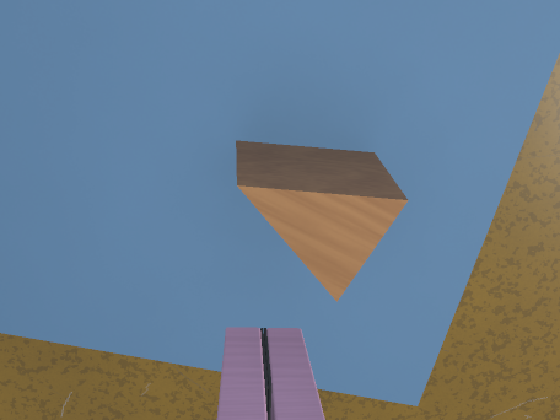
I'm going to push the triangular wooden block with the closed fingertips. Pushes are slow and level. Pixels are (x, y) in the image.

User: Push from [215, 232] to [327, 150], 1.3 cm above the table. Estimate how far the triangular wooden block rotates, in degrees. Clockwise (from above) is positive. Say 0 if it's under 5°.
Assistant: 49
